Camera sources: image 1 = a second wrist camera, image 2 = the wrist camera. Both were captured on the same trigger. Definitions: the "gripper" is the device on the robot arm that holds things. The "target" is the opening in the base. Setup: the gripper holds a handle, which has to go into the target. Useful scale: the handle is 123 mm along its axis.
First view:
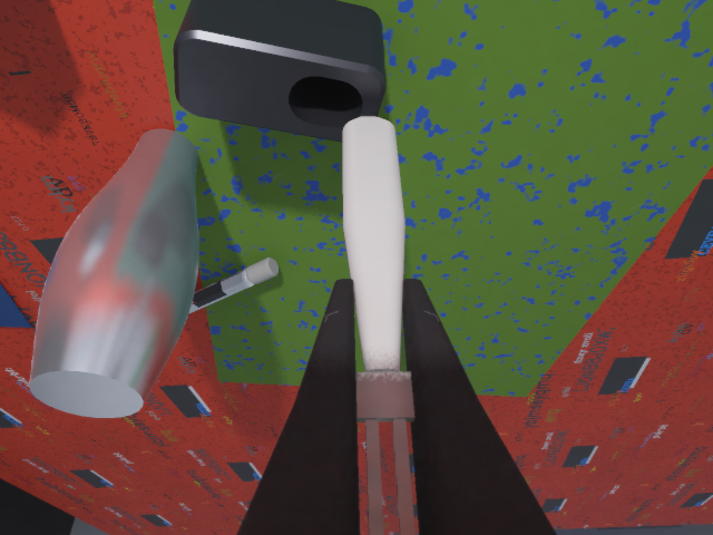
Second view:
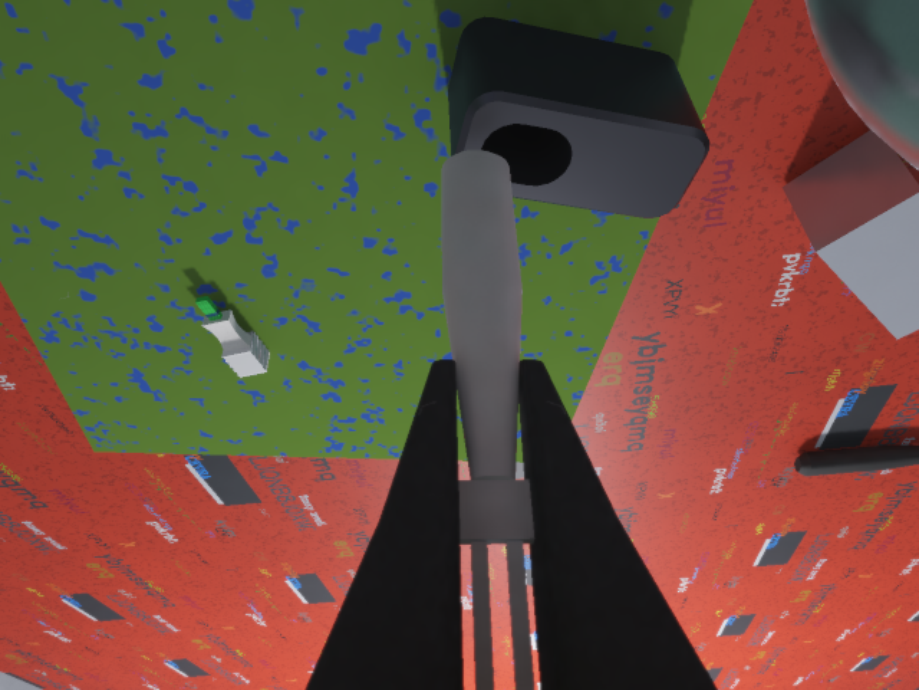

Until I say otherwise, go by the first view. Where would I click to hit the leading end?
(368, 124)
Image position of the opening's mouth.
(325, 103)
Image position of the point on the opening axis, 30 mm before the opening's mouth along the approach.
(322, 167)
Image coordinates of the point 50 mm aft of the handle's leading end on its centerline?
(375, 247)
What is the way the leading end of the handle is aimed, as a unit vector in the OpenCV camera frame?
[-0.02, -0.78, 0.63]
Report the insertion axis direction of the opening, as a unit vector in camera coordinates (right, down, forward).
[0.00, -0.78, 0.63]
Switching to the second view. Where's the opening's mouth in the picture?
(526, 156)
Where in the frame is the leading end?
(475, 161)
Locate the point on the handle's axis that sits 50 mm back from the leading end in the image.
(483, 319)
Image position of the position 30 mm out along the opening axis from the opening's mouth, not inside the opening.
(539, 238)
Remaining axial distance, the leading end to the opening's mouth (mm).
6.4 mm
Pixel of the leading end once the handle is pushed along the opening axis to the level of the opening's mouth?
(473, 145)
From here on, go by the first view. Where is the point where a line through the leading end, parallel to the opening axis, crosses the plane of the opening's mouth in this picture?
(368, 112)
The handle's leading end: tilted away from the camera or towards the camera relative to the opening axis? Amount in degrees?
0°
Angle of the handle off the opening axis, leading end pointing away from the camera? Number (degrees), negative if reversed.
0
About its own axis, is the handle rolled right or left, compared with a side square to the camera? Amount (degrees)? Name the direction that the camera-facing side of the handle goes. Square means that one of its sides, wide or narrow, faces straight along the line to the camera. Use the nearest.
right, 5°
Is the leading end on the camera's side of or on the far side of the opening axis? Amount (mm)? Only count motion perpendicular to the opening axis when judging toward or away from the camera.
far side, 3.2 mm
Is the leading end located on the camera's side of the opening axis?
no
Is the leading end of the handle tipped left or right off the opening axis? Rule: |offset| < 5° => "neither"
neither
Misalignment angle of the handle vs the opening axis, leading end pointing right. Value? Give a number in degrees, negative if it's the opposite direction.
-1
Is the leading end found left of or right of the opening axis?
right
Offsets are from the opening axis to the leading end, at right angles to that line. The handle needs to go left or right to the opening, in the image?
Left
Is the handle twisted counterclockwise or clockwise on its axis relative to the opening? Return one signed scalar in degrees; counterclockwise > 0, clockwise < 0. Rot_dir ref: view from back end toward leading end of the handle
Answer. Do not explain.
11
